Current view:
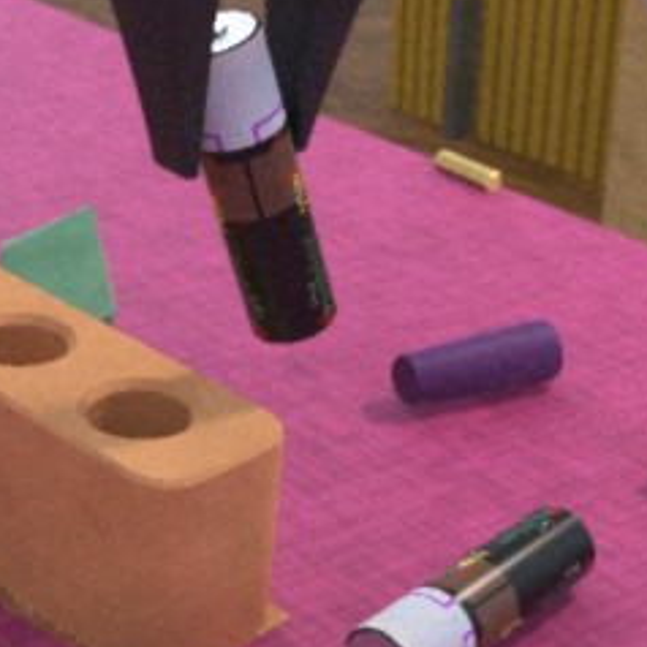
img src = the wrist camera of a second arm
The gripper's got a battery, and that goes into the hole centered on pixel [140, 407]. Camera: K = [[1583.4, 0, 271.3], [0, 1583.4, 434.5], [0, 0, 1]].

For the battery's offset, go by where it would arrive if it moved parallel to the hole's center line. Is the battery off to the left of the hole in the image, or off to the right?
It's off to the right.
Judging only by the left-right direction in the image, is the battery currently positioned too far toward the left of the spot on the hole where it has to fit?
No
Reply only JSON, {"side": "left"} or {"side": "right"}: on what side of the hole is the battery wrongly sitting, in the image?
{"side": "right"}
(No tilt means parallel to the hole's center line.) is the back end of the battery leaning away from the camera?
no
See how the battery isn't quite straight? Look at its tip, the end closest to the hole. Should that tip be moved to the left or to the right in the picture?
Left
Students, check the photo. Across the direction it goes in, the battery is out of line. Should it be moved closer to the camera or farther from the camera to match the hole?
Closer
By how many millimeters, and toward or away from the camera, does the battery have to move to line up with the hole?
19.8 mm toward the camera.
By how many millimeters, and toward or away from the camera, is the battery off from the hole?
19.8 mm away from the camera.
